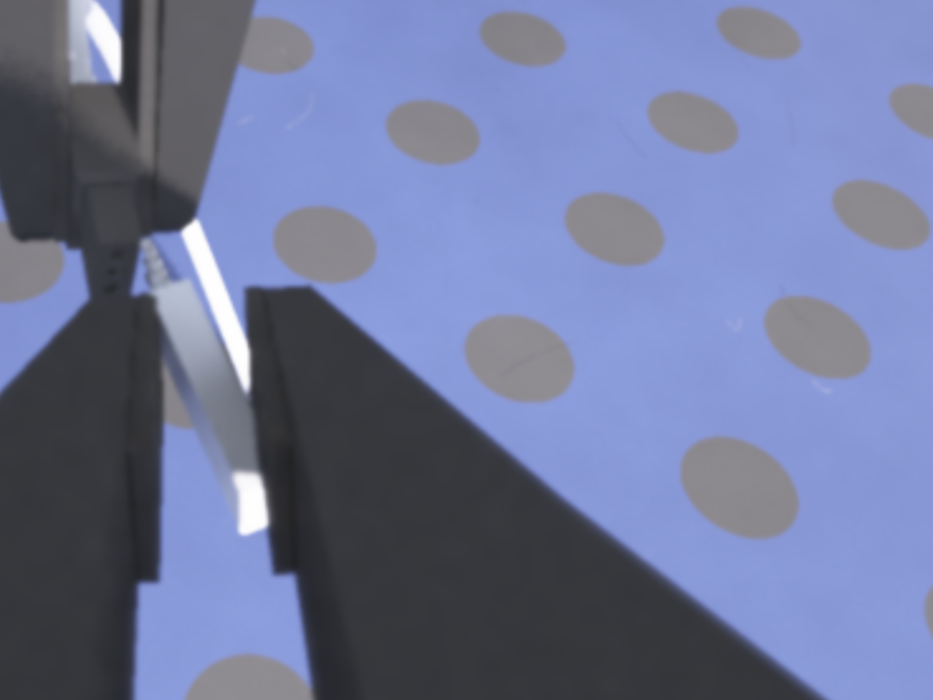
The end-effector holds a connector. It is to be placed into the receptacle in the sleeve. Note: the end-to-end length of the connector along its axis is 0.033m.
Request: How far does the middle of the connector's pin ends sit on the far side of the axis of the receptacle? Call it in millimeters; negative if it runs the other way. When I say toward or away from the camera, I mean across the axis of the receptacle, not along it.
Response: -2
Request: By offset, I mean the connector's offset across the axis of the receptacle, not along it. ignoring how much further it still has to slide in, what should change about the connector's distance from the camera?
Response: make it farther
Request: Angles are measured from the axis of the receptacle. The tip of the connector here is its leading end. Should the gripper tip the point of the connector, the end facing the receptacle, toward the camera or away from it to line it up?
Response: Away from it
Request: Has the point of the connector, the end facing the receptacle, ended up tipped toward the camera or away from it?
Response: Toward the camera
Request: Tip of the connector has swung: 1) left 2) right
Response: 1
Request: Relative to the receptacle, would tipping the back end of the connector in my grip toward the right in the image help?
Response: No
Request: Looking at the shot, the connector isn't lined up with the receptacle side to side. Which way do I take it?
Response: Left
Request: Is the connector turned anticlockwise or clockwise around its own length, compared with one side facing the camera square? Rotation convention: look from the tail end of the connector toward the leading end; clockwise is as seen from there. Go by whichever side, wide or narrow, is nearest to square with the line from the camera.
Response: Clockwise
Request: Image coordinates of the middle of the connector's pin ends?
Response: (147, 258)
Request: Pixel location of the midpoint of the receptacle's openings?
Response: (115, 273)
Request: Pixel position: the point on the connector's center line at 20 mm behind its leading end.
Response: (214, 405)
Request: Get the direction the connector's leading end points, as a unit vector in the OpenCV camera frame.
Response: [-0.39, -0.80, 0.46]
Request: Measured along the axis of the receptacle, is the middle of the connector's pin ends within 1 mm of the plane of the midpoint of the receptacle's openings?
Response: Yes
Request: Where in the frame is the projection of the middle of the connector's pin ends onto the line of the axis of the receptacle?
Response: (115, 276)
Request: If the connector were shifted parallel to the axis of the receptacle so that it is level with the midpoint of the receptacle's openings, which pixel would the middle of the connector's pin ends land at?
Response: (146, 255)
